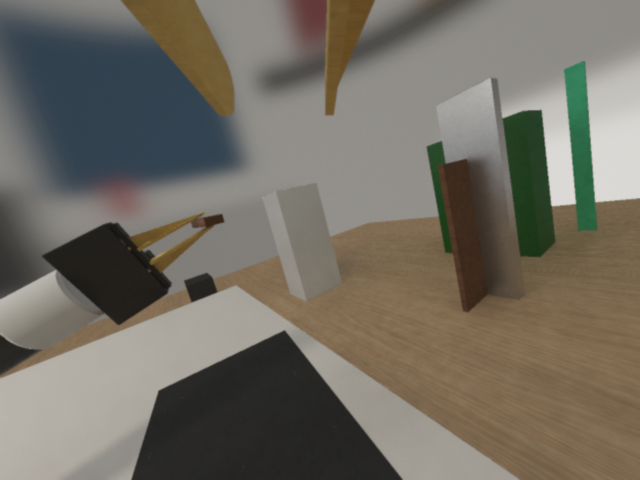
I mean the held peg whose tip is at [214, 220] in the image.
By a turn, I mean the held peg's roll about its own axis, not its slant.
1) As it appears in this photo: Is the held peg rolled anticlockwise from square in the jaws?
no
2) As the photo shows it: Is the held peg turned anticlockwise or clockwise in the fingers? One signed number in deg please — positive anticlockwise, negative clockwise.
-18.5
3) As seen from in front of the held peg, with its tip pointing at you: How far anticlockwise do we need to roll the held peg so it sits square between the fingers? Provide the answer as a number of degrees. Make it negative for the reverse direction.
18.5
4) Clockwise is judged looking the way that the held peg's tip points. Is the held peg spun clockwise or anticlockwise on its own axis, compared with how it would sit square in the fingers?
anticlockwise
